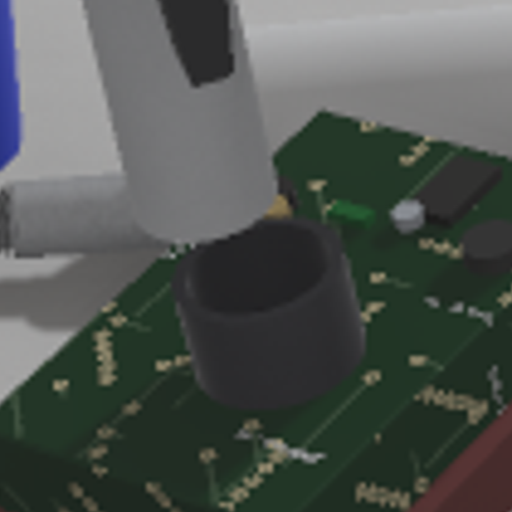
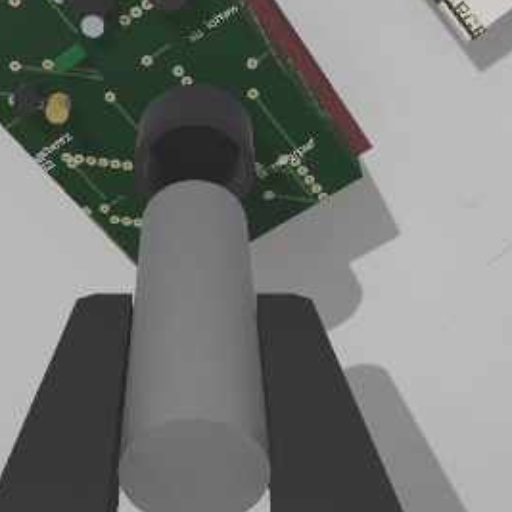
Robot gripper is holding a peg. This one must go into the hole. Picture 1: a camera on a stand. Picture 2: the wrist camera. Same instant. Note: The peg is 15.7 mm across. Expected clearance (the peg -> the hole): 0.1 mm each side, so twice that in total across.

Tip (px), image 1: [205, 198]
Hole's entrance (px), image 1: [257, 268]
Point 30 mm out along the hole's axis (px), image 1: [194, 36]
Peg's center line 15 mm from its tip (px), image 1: [178, 81]
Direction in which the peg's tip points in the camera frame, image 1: [0.20, 0.88, 0.43]
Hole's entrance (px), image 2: [194, 169]
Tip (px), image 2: [194, 226]
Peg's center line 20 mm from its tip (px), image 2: [194, 307]
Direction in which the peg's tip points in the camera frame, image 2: [0.00, -0.51, 0.86]
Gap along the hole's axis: 10.8 mm
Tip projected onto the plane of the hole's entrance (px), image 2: [195, 188]
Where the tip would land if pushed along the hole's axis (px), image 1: [228, 280]
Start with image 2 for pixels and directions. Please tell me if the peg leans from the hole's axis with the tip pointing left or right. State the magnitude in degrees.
1 deg left
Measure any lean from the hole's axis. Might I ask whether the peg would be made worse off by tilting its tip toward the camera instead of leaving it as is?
No
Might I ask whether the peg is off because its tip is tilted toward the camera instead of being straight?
No
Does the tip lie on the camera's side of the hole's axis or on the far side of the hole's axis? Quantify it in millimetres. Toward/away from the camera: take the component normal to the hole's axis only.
3.4 mm to the far side
